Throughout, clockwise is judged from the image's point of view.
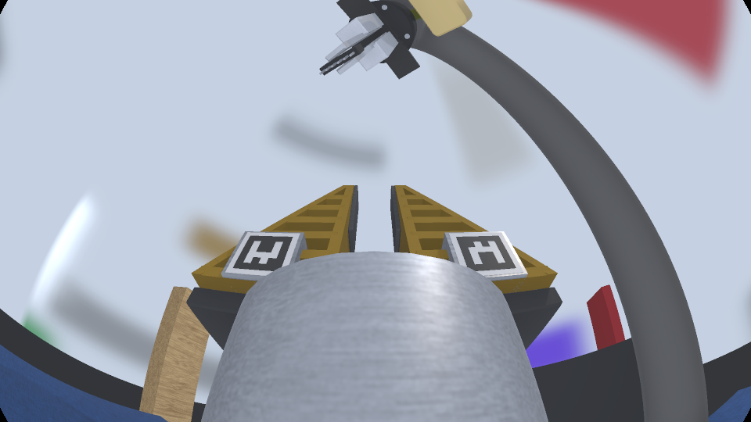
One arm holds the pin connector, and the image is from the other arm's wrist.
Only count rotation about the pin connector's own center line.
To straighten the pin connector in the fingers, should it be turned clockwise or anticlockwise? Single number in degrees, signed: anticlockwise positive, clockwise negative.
7
